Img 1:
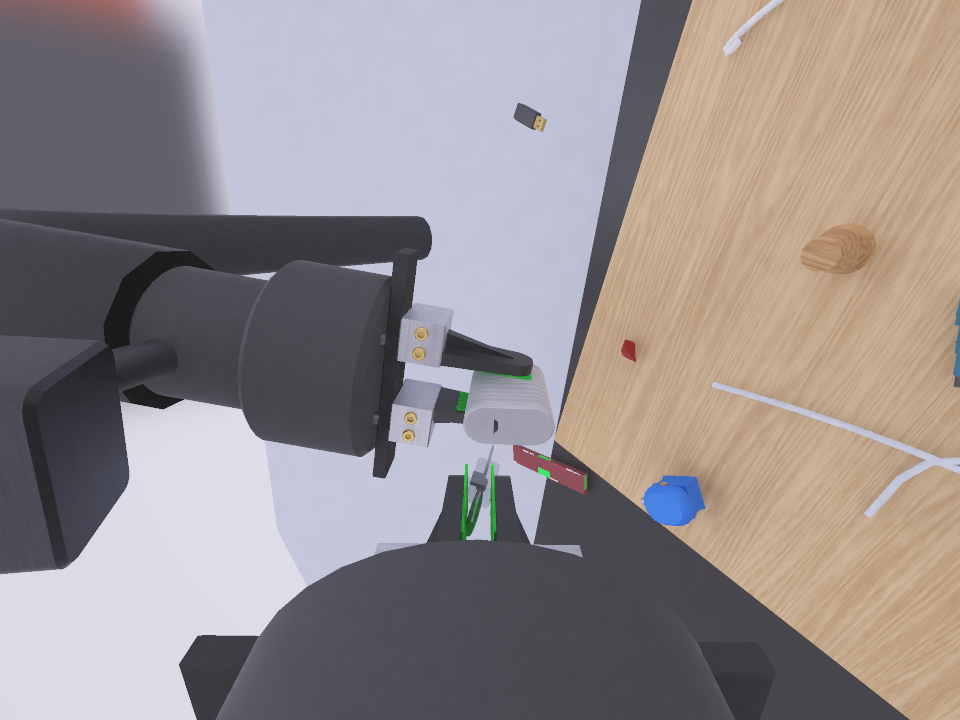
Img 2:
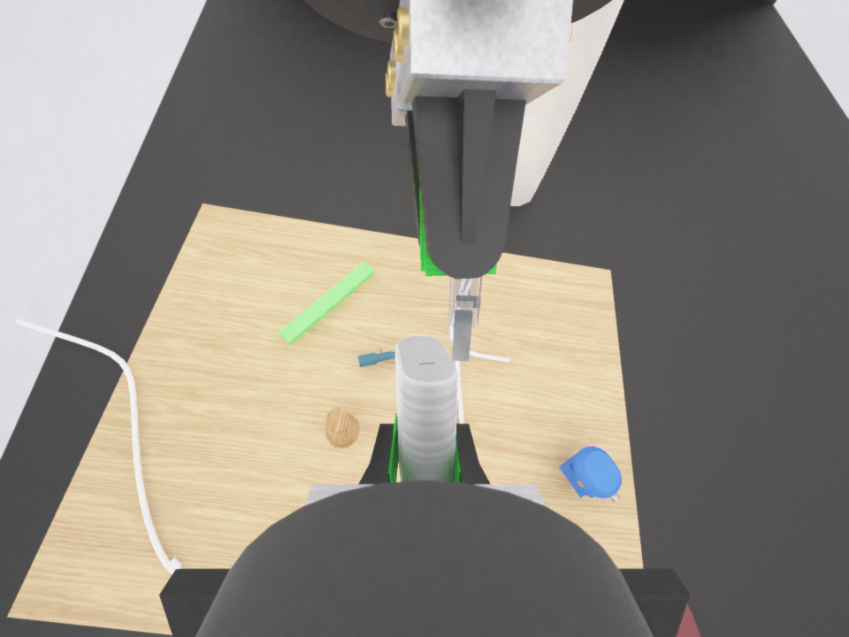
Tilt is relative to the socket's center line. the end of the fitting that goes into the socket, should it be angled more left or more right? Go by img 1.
left
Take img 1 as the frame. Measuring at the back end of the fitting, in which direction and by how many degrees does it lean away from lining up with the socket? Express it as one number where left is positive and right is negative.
+7°
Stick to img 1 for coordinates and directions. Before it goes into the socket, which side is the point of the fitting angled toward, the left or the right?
It's angled toward the right.
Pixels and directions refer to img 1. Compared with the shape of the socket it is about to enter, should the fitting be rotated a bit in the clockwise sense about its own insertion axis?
No
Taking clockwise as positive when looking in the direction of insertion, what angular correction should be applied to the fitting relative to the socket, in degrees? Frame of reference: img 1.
-15°
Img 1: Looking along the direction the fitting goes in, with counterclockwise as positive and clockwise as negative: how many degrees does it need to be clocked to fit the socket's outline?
15°
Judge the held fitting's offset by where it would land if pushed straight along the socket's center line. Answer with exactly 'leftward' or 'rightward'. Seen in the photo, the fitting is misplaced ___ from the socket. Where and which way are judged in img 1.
leftward
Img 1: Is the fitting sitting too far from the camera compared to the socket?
Yes
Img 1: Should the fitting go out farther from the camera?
No
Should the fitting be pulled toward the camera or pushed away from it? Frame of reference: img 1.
pulled
